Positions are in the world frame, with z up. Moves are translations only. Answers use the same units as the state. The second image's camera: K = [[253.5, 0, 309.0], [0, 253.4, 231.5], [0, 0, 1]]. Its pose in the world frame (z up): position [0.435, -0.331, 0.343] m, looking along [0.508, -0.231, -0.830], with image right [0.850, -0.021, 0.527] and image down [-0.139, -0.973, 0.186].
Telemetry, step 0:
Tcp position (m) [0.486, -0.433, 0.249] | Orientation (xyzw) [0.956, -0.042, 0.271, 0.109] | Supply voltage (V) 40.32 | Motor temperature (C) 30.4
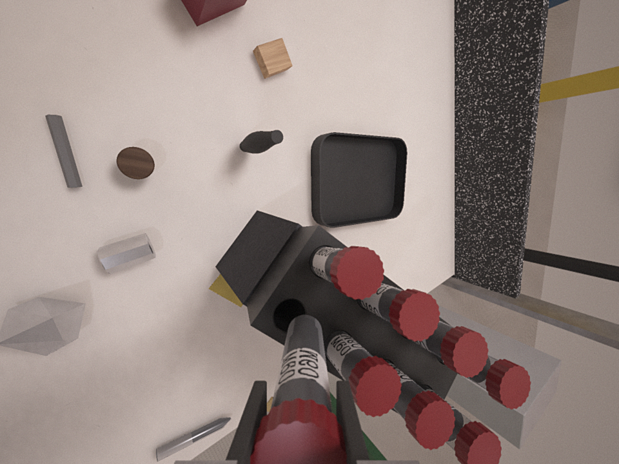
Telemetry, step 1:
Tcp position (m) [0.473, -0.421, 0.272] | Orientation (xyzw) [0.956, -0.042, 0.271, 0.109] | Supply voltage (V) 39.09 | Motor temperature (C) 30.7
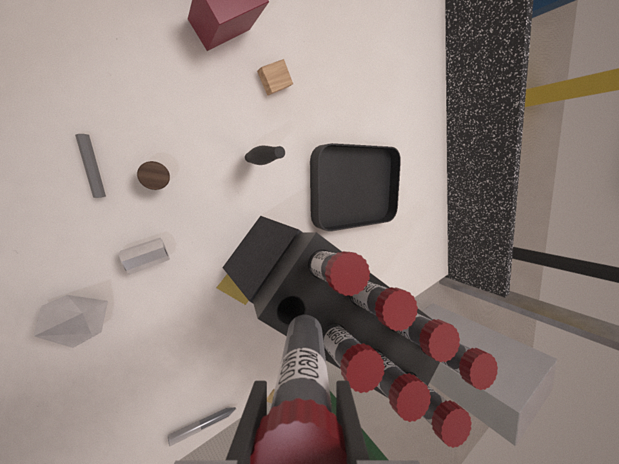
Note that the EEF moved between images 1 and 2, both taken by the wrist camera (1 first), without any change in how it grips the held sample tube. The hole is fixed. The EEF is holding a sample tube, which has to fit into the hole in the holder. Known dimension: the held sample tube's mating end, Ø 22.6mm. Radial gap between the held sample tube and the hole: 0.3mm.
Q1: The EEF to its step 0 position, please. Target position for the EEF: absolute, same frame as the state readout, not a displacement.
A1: [0.486, -0.433, 0.249]
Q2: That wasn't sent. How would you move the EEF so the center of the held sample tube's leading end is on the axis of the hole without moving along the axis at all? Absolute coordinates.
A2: [0.473, -0.419, 0.272]
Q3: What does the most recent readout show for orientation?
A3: [0.956, -0.042, 0.271, 0.109]
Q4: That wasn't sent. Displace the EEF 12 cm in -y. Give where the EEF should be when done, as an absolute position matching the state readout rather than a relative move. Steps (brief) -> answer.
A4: Now at [0.473, -0.421, 0.272]
Move by [0.000, -0.120, 0.000]
x: 0.473 + 0.000 = 0.473
y: -0.421 - 0.120 = -0.541
z: 0.272 + 0.000 = 0.272
Final answer: [0.473, -0.541, 0.272]
